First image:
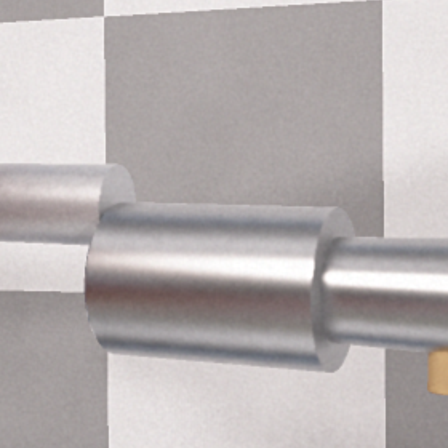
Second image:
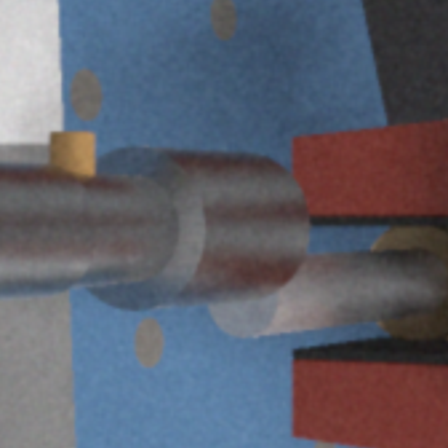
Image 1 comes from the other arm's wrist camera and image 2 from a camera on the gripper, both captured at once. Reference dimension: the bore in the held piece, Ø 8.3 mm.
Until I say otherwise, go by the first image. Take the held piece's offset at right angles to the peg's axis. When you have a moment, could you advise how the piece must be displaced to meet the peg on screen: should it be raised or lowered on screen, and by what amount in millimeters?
Raised, 6.7 mm
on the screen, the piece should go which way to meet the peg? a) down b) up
b
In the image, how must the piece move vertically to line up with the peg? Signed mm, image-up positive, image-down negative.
+6.7 mm
